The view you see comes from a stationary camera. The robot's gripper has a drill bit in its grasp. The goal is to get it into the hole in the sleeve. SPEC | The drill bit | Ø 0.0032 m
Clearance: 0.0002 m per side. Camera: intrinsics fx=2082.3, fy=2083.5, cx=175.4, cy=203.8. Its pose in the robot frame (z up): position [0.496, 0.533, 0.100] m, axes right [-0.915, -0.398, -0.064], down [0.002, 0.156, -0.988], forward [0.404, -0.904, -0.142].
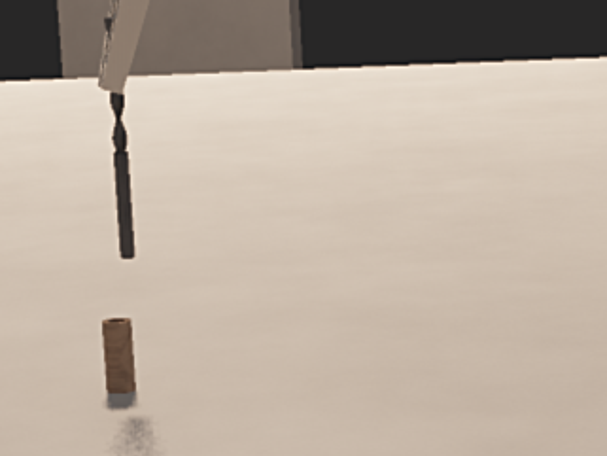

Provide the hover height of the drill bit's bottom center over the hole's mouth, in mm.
13.0 mm
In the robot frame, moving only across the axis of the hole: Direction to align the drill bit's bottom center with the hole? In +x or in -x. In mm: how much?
+x, 2.7 mm
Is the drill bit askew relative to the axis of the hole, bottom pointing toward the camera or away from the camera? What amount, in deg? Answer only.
Away, 5.1 deg
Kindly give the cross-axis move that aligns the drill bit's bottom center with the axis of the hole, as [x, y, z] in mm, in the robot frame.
[2.7, 1.9, 0.0]
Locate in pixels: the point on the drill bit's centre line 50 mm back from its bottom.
[111, 19]
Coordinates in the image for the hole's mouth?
[116, 320]
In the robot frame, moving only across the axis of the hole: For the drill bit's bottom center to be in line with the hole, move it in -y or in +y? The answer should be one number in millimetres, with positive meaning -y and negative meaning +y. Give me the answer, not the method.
-1.9
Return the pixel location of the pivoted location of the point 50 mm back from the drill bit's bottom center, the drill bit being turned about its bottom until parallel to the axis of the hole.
[111, 17]
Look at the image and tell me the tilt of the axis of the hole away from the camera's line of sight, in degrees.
78.8 deg
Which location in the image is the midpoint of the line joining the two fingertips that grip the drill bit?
[109, 89]
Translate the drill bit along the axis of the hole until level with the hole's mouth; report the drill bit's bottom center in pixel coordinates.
[131, 319]
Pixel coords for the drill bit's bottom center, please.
[127, 257]
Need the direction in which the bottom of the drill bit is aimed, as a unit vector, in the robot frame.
[0.04, -0.08, -1.00]
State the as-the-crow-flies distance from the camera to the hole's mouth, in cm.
43.5 cm
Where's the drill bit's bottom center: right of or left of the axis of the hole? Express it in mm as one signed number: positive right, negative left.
3.2
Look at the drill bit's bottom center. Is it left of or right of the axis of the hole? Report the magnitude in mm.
Right, 3.2 mm
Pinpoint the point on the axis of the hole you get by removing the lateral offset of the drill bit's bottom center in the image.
[112, 259]
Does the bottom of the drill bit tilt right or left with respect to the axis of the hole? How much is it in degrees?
Left, 0.1 deg
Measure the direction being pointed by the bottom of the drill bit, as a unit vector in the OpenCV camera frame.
[0.06, 0.97, 0.23]
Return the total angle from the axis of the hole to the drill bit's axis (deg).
5.1 deg
